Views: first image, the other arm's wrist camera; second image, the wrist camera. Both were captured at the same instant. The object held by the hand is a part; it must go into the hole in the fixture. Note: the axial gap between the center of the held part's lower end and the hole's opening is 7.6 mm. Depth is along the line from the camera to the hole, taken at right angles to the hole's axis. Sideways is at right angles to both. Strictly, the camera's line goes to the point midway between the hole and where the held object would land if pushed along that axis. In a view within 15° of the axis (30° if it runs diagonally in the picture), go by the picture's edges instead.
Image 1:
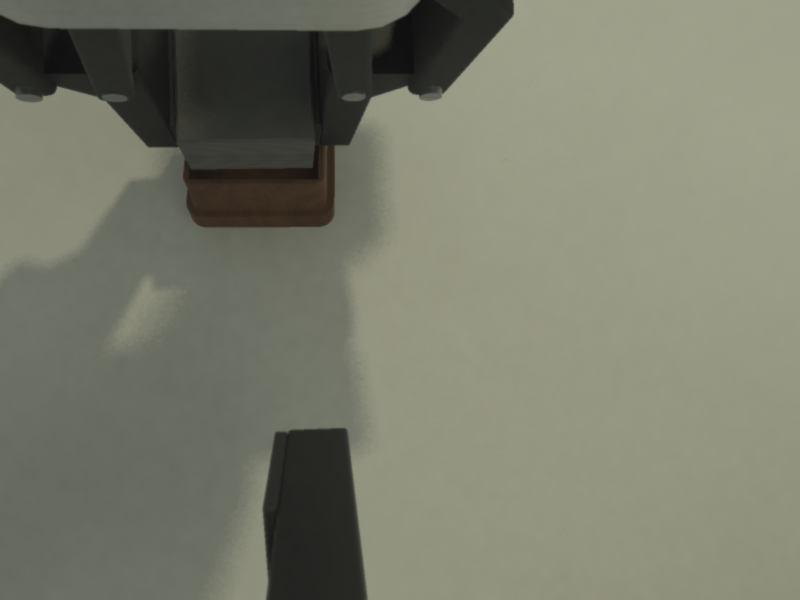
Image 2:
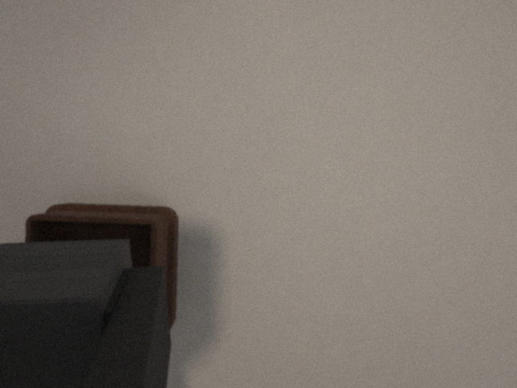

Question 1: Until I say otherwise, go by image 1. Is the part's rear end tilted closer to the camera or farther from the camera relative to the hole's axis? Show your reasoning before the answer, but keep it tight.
If it were straight, the part would be seen about 36° from end-on
It's seen about 18° from end-on
Its rear end leans 36 - 18 = 18° closer to the camera, so its leading end points farther from the camera
Answer: Closer

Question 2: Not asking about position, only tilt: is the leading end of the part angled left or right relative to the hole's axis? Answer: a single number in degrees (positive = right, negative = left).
-1

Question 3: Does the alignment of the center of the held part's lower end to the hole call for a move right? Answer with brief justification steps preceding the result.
Leading end at (250, 110), hole at (256, 124)
Gap along the axis ≈ 7.6 mm
Pushed straight in, it lands at (254, 127)
Its miss has a component of 2.4 px left
Scale that way ≈ 3.73 px/mm
Offset = 2.4 / 3.73 = 0.6 mm
Answer: Yes

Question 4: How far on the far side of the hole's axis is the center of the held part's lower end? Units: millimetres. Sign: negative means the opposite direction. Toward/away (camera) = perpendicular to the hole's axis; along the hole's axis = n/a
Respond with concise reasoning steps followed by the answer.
Image 1: leading end at (250, 110), hole at (256, 124)
Image 2: leading end at (76, 293), hole at (89, 282)
Let g be the gap along the axis, d the offset away from image 1's camera, and s the offset to the right in image 1
s ≈ -0.6 mm
In image 1 it looks 3.7 mm out along the axis: 0.57 g + 0.82 d = 3.7
In image 2 it looks 4.1 mm out along the axis: 0.44 g - 0.32 d - 0.84 s = 4.1
Solving: g = 7.6 mm, d = -0.8 mm
Answer: -0.8

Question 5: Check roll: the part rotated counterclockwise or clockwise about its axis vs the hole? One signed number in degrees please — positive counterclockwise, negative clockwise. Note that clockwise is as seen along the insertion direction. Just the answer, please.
3
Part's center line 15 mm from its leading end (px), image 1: (247, 91)
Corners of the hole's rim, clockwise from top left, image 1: (197, 72), (319, 73), (318, 179), (188, 179)
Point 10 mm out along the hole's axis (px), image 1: (251, 102)
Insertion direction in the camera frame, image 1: [-0.04, 0.37, 0.93]
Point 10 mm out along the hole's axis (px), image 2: (73, 292)
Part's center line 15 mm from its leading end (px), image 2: (54, 329)
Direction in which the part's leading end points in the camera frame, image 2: [-0.06, -0.34, 0.94]
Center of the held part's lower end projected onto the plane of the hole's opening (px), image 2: (88, 285)
